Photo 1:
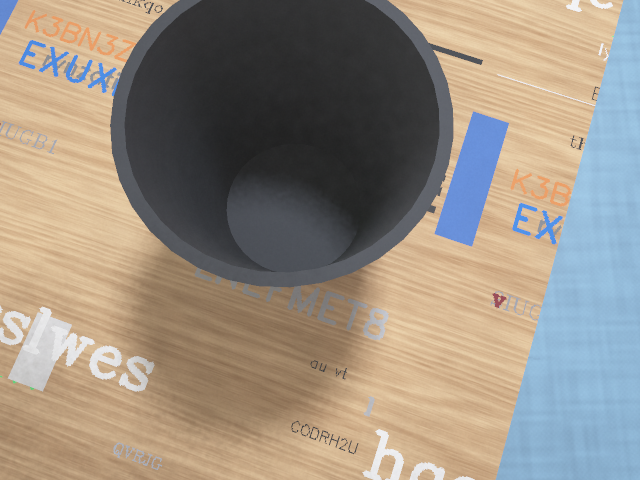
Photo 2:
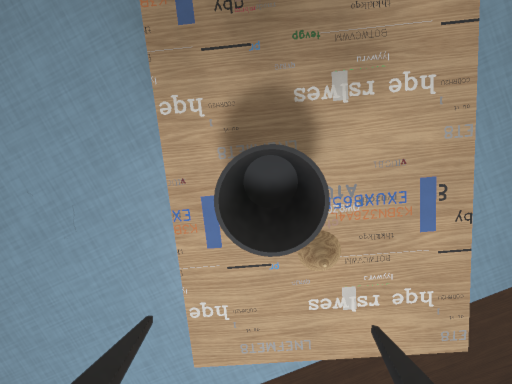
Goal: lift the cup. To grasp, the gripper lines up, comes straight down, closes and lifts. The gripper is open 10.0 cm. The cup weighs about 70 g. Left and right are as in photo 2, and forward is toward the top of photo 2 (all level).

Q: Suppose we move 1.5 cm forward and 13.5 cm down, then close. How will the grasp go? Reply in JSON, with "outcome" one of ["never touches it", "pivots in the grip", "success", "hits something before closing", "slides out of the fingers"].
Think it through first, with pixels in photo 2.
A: Open fingertips: [203, 211] and [324, 215]
Their height above the table: 5.6 cm
Way in: clear.
The fingers overlap it by 3.1 cm from their tips.
Width at the pads: 7.6 cm
Once gripped, the pads press on it about 20° from head-on.
Weight: about 70 g
Center of mass: [270, 189], 1.7 cm horizontally from the middle of where it's gripped
The pads can hold that.
Answer: {"outcome": "success"}

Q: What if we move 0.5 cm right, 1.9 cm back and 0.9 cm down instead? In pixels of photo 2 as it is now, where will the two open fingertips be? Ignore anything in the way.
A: [171, 344] and [374, 353]

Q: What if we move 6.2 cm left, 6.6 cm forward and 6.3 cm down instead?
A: [77, 159] and [242, 164]

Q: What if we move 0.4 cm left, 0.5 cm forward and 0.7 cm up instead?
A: [139, 317] and [368, 327]

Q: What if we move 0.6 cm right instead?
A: [165, 318] and [383, 328]

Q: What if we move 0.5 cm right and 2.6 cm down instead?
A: [177, 292] and [365, 300]

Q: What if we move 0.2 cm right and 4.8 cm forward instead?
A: [149, 218] and [382, 227]

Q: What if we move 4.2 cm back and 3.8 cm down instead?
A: [178, 346] and [347, 354]
